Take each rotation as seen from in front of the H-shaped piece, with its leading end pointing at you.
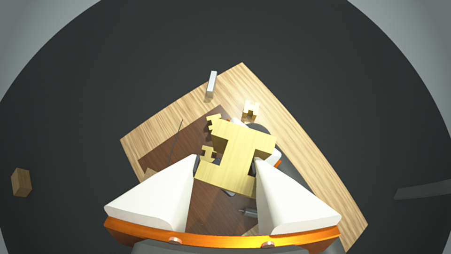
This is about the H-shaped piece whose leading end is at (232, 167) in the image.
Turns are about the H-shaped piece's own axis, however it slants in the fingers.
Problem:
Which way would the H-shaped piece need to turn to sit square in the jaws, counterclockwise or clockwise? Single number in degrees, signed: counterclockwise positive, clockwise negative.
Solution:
-16.6
